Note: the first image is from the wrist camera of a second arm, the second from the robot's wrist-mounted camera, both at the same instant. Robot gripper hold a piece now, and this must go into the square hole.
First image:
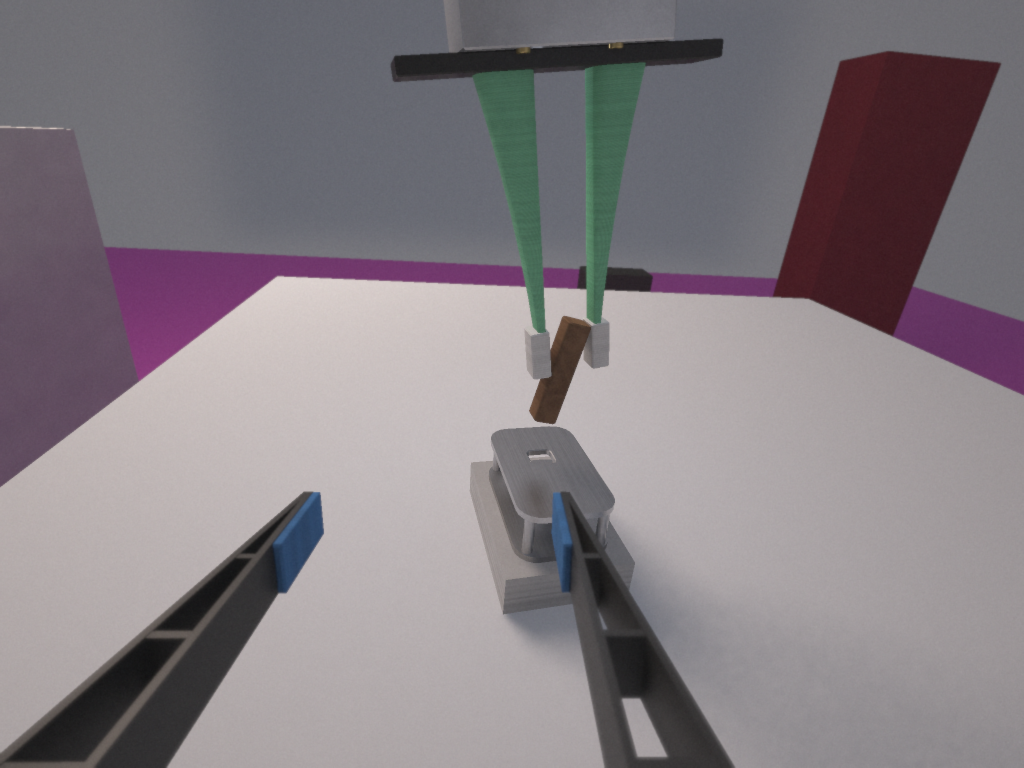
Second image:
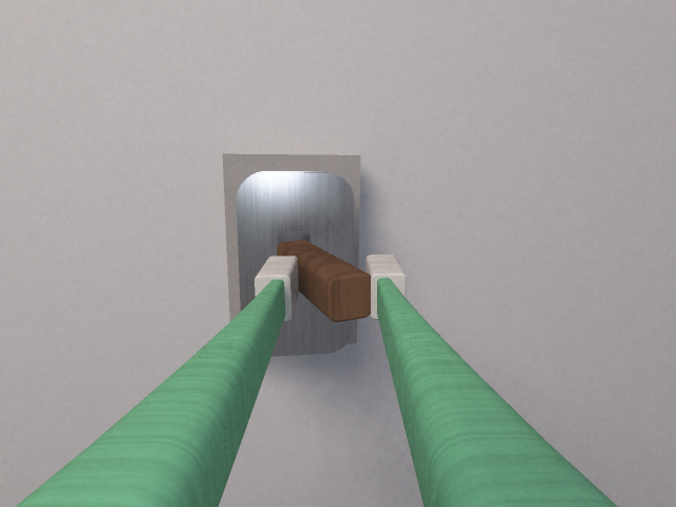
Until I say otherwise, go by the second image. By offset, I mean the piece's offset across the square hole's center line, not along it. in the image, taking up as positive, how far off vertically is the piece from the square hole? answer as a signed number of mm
+1.2 mm

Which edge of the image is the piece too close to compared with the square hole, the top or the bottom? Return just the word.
top

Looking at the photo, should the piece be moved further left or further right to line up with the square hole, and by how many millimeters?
Further right, 1.4 mm

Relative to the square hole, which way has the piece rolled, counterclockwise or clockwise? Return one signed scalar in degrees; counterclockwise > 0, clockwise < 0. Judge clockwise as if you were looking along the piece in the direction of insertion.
1

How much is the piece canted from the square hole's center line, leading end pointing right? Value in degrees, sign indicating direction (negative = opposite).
-14

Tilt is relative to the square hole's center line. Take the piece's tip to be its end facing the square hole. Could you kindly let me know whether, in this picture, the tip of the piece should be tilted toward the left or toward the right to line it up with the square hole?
The tip should be tilted toward the right.

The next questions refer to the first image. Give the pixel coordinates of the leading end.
[541, 417]

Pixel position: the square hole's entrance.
[541, 456]

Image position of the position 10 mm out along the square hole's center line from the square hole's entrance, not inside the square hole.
[543, 439]

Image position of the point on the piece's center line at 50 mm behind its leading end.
[576, 322]

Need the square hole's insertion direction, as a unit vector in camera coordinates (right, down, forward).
[-0.07, 0.91, 0.42]

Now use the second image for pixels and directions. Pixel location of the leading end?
[293, 257]

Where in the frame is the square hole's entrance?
[294, 248]

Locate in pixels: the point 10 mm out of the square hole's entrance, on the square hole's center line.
[295, 253]

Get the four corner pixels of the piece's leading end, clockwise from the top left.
[277, 243], [306, 241], [307, 270], [279, 273]

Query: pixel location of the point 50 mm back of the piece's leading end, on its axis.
[350, 297]

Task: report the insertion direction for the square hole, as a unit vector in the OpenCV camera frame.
[-0.14, -0.21, 0.97]

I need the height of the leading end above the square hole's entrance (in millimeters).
21.8 mm

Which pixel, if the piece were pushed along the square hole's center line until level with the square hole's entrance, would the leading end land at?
[290, 245]

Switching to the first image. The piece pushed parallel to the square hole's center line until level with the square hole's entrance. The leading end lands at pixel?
[537, 455]

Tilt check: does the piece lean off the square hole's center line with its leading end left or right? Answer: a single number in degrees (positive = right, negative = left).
-13

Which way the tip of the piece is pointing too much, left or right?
It points too much to the left.
